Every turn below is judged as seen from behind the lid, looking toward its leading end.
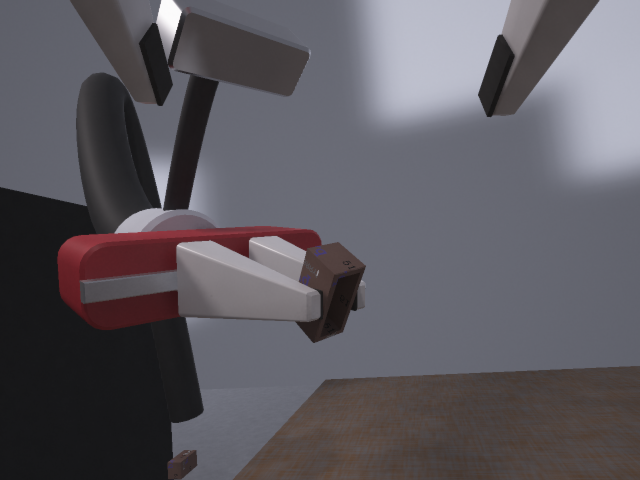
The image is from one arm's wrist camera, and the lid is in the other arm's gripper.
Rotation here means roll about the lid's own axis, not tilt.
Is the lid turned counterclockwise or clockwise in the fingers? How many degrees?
clockwise, 5.8 degrees
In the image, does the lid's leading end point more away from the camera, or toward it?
toward
